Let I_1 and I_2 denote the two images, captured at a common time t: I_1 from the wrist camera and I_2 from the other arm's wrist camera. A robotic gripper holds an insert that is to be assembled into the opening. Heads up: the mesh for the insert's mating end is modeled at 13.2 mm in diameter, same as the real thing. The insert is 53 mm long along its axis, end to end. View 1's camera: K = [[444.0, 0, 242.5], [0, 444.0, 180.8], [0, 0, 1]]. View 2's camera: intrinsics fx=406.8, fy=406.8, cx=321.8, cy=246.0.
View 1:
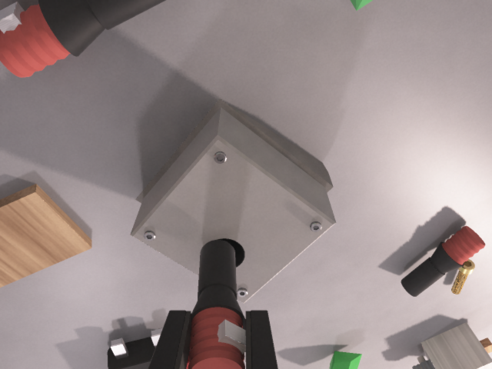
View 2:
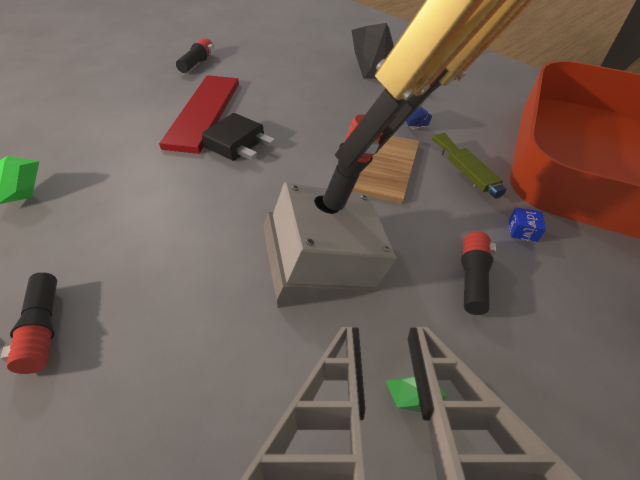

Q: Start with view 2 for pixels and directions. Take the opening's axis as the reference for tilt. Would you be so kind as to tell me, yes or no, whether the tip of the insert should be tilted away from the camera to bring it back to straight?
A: No
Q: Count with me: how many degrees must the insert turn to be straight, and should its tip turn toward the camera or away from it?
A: 2.3 degrees, toward the camera.
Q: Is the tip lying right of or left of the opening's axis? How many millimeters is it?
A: right, 3.0 mm
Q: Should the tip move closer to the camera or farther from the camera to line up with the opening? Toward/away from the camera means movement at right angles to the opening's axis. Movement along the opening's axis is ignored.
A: closer
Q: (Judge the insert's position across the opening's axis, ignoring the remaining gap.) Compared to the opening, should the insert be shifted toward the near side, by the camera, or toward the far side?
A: Toward the near side, 1.6 mm.
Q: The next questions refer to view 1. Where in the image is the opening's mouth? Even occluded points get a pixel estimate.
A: (224, 254)
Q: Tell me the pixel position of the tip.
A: (217, 252)
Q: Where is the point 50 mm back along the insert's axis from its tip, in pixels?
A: (216, 367)
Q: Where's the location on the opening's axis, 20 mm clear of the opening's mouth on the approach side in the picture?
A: (222, 291)
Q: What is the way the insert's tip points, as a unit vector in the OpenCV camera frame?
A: [-0.04, -0.50, 0.86]
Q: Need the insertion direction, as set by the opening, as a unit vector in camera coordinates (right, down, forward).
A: [0.00, -0.50, 0.86]
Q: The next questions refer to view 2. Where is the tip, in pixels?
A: (333, 202)
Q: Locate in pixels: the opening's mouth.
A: (327, 204)
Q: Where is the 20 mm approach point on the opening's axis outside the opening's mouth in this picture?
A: (339, 176)
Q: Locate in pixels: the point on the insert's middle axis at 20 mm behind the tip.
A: (345, 175)
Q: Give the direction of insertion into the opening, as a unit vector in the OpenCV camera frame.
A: [-0.34, 0.68, 0.66]
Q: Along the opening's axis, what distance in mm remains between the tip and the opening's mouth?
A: 1.8 mm
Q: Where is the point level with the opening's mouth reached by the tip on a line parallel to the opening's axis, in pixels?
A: (332, 205)
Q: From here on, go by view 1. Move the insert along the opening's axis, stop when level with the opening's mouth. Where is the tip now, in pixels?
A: (217, 249)
